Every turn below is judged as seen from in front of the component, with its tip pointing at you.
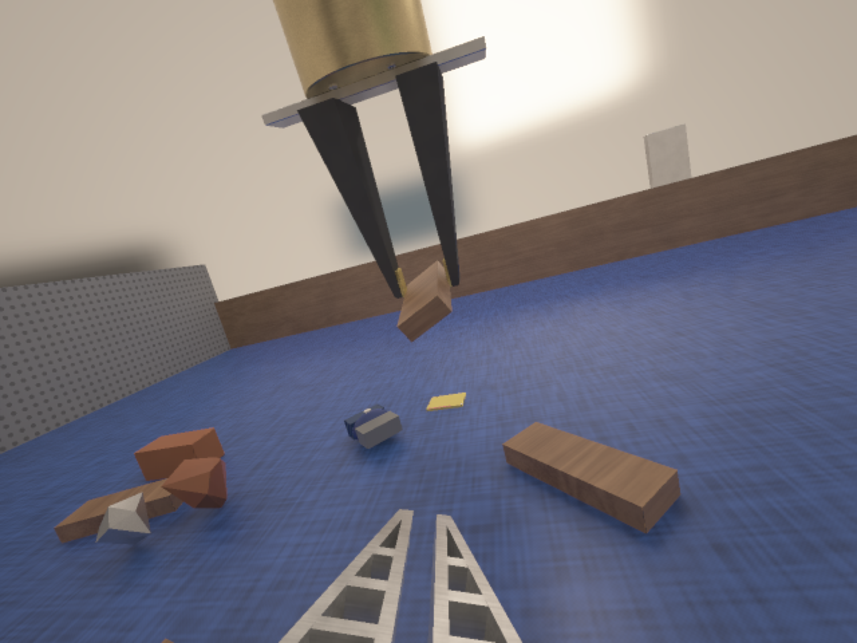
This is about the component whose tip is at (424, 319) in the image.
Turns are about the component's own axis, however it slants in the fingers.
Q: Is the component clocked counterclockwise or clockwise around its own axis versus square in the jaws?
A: Counterclockwise
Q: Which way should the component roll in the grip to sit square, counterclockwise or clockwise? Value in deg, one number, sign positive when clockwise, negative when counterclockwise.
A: 25
